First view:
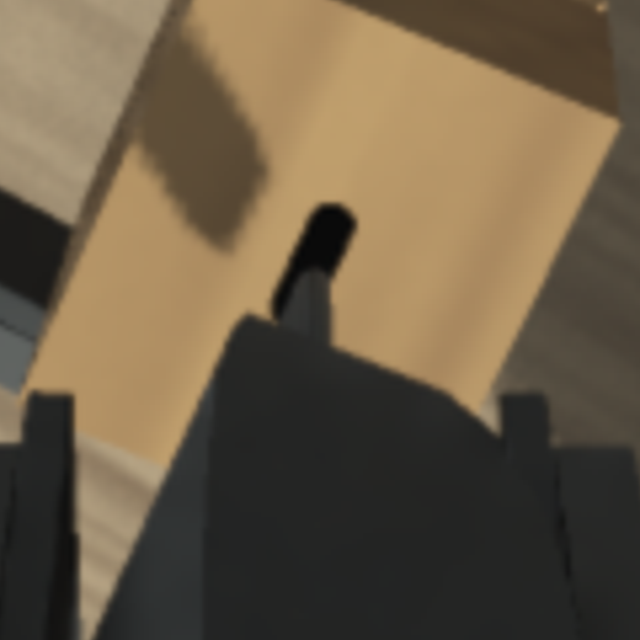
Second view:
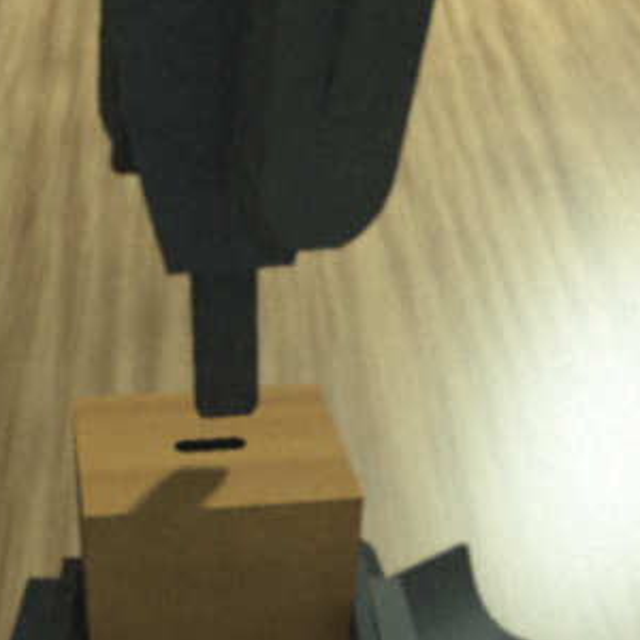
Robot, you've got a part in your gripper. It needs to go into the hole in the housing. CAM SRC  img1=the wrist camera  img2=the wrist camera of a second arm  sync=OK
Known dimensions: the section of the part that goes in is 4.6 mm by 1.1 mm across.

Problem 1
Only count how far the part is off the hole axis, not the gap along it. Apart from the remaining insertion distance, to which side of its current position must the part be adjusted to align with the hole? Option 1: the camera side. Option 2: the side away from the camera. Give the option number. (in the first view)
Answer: 1

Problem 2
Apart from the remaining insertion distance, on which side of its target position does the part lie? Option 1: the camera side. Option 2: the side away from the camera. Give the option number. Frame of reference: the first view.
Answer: 2

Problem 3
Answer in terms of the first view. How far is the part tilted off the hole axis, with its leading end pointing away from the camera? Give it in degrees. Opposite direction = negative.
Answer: 1

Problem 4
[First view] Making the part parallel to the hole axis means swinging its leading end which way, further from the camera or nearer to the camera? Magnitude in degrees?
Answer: 1° nearer

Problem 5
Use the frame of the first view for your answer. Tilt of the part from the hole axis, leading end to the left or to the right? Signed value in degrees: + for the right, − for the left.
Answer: -3

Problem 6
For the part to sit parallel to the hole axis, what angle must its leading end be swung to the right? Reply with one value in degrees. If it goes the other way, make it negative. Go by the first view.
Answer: 3

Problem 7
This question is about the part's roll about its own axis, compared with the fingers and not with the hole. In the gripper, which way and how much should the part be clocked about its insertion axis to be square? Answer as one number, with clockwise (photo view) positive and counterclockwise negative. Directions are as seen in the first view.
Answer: -23°

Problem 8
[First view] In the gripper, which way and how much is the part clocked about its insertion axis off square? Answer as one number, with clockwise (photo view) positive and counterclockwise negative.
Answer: 23°
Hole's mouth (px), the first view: [312, 266]
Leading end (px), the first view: [295, 320]
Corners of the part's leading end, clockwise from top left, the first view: [303, 268], [328, 278], [286, 370], [261, 360]
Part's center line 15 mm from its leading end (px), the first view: [295, 497]
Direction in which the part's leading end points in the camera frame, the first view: [-0.01, -0.32, 0.95]
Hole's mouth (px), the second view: [210, 444]
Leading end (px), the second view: [226, 414]
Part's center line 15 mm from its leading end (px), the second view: [222, 211]
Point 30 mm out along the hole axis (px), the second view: [216, 16]
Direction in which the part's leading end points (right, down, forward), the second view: [0.03, 0.85, 0.52]
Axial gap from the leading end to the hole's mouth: 2 mm
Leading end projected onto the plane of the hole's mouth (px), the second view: [226, 444]
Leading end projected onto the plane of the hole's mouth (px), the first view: [298, 293]

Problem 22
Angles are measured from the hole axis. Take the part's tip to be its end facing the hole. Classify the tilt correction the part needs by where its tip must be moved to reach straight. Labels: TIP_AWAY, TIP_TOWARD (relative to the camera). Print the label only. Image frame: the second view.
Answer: TIP_AWAY

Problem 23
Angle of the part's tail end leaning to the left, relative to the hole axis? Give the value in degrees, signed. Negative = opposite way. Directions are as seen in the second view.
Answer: 2

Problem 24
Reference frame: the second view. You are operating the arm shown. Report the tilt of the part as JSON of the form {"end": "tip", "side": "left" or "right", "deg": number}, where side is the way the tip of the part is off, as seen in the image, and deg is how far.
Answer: {"end": "tip", "side": "right", "deg": 2}
